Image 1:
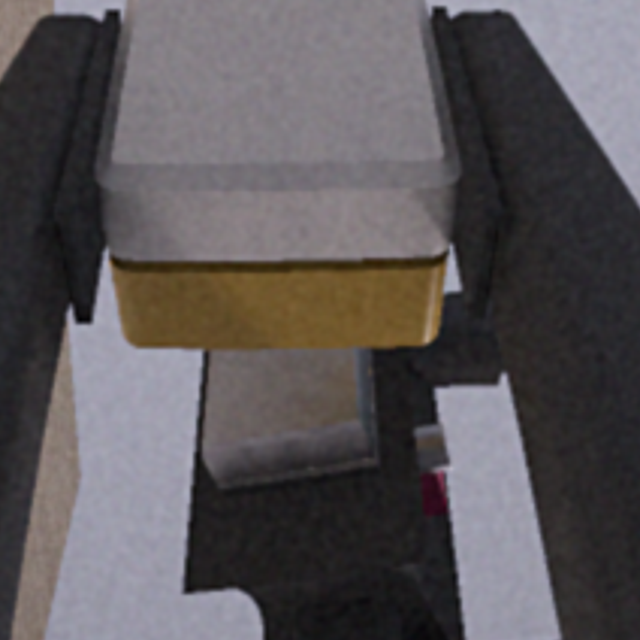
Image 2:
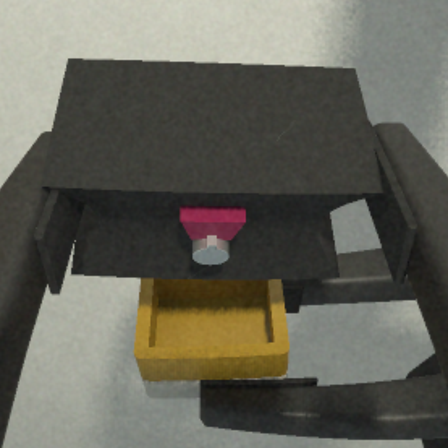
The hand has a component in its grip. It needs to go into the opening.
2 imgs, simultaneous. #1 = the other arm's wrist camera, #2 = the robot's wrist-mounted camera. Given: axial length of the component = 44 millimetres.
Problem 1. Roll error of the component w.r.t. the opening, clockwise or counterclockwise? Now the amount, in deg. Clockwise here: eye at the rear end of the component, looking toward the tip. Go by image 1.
counterclockwise, 0.5 deg
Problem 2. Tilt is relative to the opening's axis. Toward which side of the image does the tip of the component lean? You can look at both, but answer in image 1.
Left
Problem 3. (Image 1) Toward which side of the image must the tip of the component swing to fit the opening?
Right
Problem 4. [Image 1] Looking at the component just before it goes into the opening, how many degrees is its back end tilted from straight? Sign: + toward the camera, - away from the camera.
+6.3°
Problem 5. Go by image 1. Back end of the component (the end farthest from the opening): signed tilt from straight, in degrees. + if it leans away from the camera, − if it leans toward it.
-6.3°
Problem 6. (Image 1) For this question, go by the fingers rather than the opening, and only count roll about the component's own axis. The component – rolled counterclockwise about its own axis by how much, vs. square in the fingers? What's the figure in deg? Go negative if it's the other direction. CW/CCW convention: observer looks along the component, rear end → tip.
0.3
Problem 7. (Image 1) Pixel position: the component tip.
(280, 351)
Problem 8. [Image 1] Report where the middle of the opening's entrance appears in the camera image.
(278, 206)
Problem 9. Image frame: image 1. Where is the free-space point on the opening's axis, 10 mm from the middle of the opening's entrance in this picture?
(278, 264)
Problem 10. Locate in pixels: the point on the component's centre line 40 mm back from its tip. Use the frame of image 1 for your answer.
(350, 514)
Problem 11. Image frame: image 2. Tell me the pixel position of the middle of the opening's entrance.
(210, 309)
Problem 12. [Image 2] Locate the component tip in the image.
(203, 241)
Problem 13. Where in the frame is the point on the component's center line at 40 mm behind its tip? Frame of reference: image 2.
(213, 137)
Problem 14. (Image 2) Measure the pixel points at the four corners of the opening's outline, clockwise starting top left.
(153, 277), (267, 272), (274, 342), (148, 346)
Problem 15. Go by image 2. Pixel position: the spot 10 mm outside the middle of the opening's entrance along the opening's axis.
(208, 286)
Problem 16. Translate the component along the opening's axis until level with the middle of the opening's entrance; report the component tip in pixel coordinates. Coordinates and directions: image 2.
(210, 309)
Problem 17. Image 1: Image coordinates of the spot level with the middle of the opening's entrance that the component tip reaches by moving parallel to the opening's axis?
(278, 205)
